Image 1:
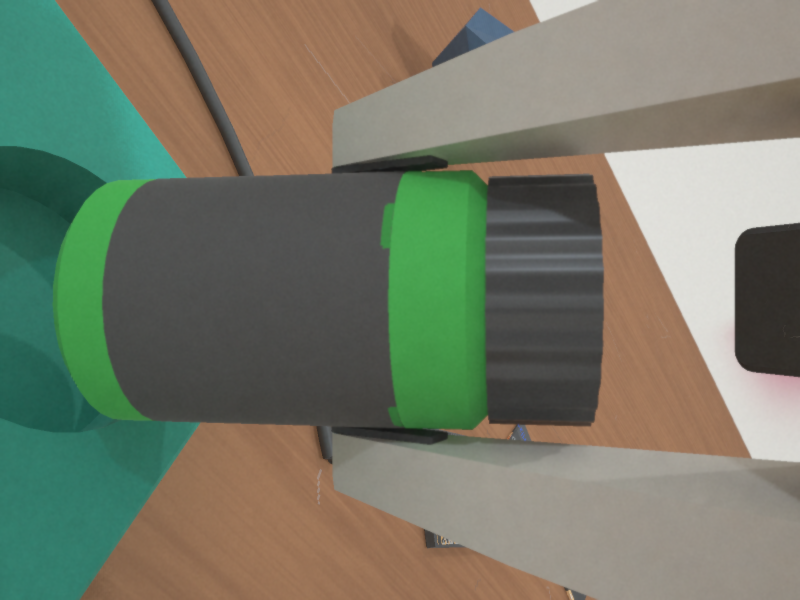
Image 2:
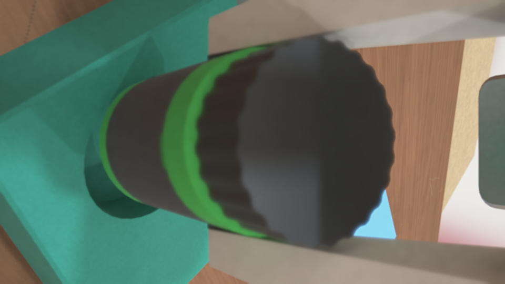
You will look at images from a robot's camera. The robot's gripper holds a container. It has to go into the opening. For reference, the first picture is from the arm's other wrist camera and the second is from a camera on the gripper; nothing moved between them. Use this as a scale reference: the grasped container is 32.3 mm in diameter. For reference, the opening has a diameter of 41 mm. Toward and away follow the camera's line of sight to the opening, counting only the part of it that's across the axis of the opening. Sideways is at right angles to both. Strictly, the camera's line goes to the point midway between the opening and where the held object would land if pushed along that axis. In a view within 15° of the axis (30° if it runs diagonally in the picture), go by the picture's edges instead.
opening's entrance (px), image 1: (60, 285)
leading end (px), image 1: (119, 300)
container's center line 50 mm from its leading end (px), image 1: (486, 300)
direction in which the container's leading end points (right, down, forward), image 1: [-0.99, 0.00, 0.16]
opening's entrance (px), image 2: (150, 149)
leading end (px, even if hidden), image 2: (160, 141)
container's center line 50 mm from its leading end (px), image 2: (275, 141)
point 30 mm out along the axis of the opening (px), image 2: (233, 189)
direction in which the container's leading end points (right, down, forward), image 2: [-0.55, 0.00, 0.83]
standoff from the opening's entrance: 6.6 mm
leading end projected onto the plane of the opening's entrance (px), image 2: (143, 134)
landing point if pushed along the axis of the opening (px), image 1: (89, 314)
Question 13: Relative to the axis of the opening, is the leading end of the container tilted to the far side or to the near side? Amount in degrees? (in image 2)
far side, 26 deg
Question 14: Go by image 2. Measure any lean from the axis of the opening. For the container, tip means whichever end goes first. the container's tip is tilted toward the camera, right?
no
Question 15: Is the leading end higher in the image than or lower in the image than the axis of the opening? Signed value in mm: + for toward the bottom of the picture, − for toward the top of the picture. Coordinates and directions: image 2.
-2.9
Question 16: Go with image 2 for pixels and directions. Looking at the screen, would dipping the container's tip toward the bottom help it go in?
No
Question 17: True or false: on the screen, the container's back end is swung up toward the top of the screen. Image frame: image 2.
True
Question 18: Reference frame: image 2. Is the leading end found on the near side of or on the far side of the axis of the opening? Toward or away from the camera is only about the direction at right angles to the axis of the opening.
near side
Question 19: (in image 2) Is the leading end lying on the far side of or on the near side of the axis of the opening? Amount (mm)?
near side, 4.8 mm
